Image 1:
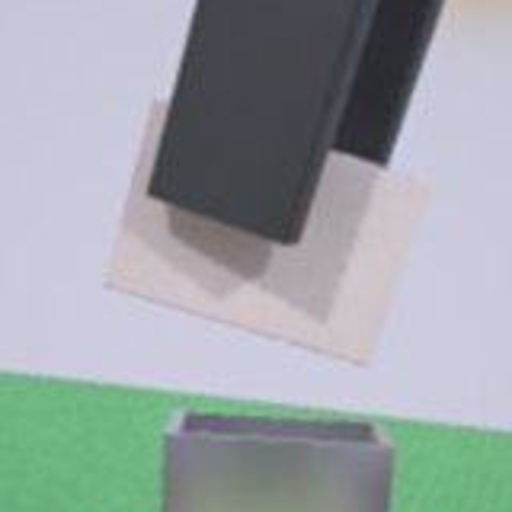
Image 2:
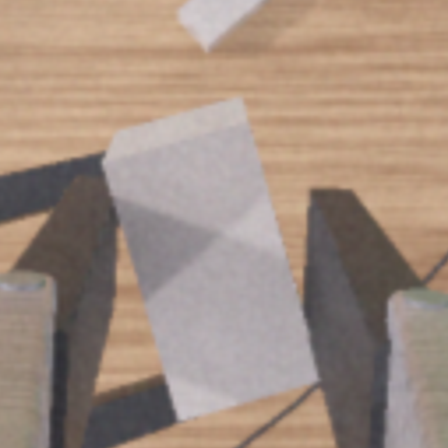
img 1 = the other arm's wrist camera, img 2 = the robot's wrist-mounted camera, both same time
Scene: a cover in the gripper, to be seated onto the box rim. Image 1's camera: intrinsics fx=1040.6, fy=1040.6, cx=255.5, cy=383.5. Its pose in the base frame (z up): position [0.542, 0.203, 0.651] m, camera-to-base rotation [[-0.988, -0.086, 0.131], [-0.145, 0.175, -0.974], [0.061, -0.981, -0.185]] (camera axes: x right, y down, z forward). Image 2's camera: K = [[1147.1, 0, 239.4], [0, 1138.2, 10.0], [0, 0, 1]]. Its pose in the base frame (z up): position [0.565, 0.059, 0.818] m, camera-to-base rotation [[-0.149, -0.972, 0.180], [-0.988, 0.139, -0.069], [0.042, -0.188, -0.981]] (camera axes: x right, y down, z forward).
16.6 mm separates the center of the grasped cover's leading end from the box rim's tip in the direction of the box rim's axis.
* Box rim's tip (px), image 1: [279, 427]
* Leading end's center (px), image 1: [239, 312]
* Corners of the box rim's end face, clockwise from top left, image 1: [173, 409], [383, 422], [395, 447], [163, 433]
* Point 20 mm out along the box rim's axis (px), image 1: [288, 292]
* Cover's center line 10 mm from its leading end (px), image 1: [260, 246]
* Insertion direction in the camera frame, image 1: [-0.06, 0.98, 0.19]
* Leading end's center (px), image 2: [211, 226]
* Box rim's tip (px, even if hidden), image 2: [221, 264]
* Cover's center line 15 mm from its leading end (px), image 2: [212, 251]
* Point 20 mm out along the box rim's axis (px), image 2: [223, 268]
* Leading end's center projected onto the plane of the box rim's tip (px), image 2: [210, 225]
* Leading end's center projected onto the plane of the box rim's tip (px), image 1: [233, 424]
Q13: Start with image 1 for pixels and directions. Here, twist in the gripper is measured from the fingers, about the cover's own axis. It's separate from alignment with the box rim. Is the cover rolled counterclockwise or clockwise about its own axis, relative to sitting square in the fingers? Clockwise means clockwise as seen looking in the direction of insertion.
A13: Counterclockwise
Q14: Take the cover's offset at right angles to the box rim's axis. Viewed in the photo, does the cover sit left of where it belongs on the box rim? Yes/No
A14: Yes
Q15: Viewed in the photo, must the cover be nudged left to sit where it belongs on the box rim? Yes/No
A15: No
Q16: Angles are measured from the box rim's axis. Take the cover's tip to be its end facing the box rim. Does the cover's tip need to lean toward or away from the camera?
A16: It needs to lean toward the camera.
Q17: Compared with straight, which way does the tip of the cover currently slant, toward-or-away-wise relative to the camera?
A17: Away from the camera
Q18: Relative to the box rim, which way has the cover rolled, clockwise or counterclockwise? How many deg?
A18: 0°
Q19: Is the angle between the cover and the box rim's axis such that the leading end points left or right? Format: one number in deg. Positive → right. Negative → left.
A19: -14
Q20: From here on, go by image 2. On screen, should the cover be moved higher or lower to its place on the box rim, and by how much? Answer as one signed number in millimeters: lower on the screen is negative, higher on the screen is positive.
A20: -6.5 mm
